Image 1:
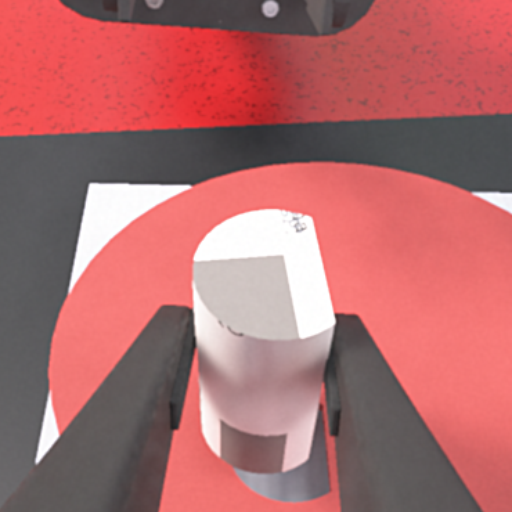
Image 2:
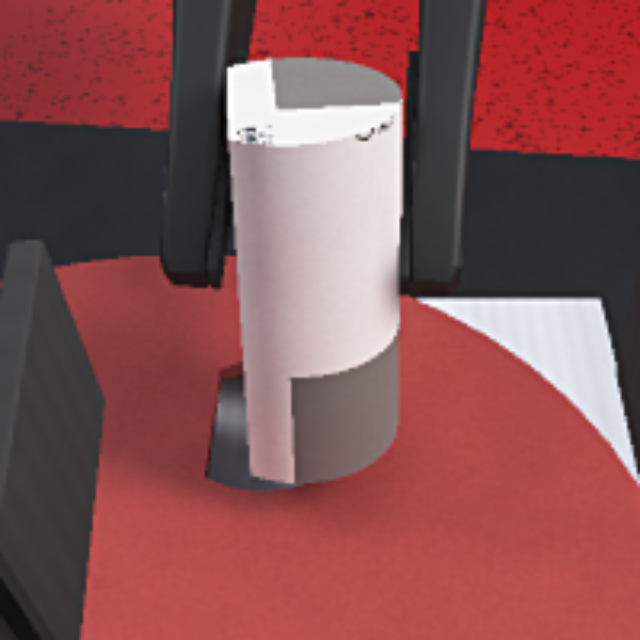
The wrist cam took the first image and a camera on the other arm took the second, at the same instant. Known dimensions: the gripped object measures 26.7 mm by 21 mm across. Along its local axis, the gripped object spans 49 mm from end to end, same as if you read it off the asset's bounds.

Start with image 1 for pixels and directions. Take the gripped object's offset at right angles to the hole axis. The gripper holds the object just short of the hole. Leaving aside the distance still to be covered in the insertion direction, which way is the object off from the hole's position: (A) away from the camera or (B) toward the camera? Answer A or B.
A

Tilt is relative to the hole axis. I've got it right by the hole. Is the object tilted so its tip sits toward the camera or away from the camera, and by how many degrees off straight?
Tip away from the camera, 7°

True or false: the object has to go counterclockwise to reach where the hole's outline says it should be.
False.

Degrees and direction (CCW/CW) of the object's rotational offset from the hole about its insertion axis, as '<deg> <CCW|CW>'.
7 CCW

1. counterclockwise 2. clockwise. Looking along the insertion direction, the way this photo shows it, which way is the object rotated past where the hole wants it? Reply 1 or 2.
1

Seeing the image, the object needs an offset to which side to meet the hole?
The right

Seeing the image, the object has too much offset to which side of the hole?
The left
